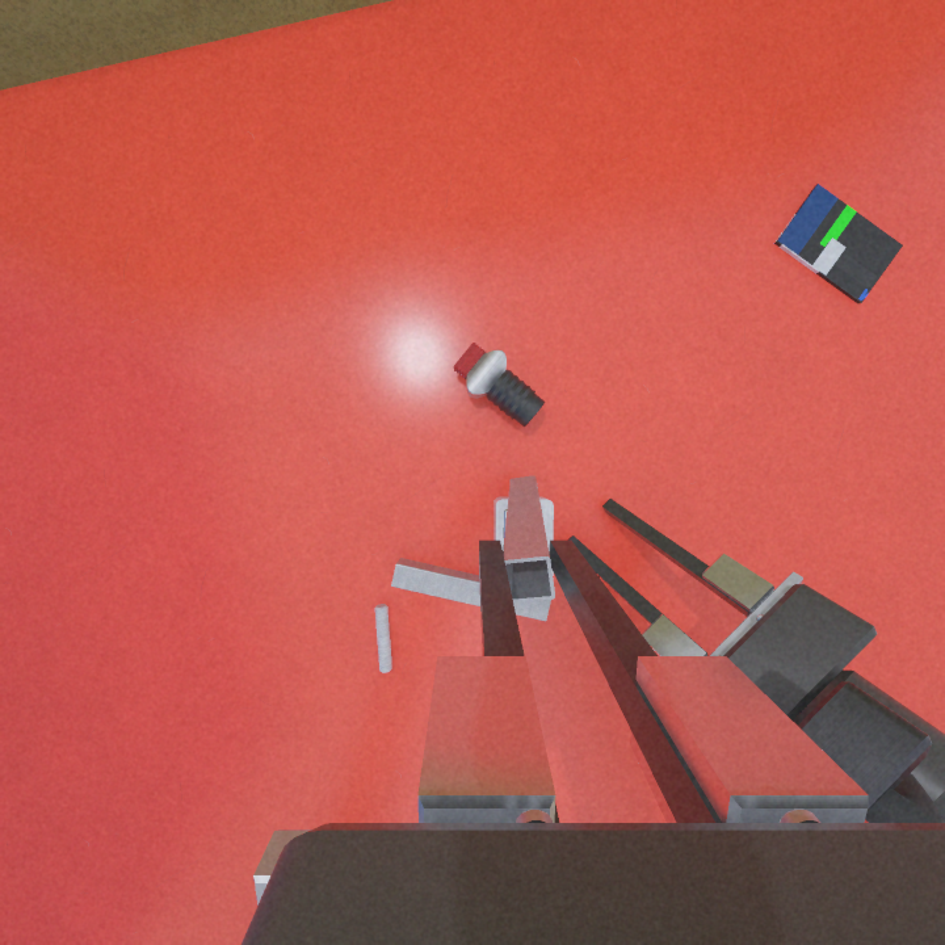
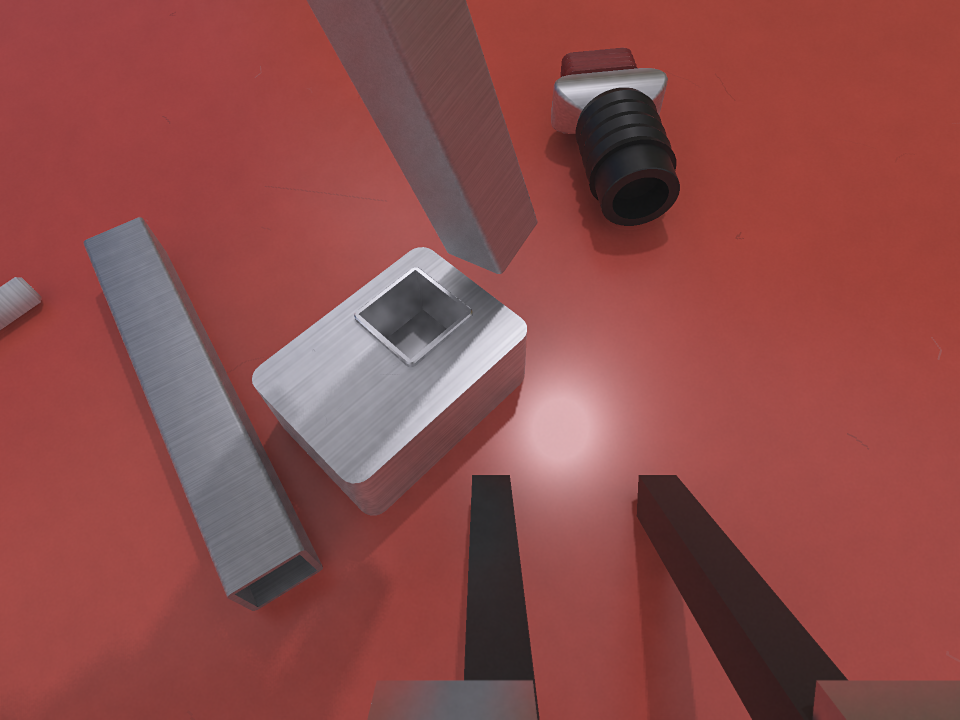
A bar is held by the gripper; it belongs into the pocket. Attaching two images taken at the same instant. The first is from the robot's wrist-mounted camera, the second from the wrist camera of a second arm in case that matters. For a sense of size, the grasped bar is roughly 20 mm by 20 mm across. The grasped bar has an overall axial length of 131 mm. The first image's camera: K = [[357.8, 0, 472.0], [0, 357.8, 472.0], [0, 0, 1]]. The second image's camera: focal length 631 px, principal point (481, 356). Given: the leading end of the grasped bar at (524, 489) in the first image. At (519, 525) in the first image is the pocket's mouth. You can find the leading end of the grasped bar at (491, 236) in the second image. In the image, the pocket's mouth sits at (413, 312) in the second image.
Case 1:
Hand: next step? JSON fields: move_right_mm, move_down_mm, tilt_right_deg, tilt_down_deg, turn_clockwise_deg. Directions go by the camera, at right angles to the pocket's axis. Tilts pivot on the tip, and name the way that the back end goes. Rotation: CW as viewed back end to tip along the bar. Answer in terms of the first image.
{"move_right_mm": -2.7, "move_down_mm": 29.4, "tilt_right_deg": 7, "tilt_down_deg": -13, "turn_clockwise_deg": 9}

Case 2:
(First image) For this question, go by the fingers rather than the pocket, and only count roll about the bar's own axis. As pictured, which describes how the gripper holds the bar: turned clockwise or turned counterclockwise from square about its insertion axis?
It's held turned counterclockwise from square.
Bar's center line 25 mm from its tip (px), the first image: (525, 499)
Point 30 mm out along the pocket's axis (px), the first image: (524, 532)
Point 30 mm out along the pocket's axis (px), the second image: (397, 240)
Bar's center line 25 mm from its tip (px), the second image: (465, 176)
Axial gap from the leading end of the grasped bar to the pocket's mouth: 9.6 mm
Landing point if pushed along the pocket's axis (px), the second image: (492, 258)
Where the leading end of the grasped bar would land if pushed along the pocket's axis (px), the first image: (522, 488)

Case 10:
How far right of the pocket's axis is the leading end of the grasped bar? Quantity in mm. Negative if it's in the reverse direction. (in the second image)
24.4

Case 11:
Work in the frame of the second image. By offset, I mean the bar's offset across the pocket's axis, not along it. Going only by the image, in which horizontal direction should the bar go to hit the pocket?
Leftward

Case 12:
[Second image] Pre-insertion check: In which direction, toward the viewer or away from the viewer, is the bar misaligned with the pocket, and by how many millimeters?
Away from the viewer, 16.5 mm

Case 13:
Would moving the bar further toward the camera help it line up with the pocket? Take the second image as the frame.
Yes

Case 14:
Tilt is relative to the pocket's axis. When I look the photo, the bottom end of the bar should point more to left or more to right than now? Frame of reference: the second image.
left

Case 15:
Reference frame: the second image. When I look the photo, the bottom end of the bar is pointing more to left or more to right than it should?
right
